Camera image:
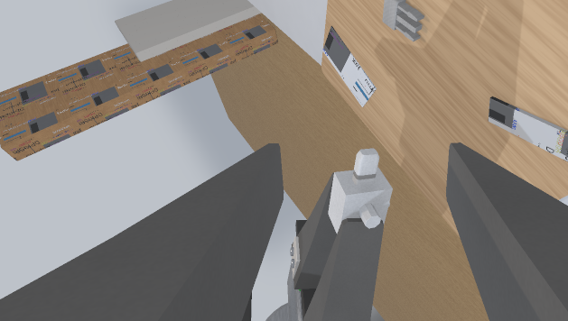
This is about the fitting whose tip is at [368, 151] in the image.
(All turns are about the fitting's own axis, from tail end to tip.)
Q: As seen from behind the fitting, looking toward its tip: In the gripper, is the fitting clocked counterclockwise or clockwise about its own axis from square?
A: Clockwise
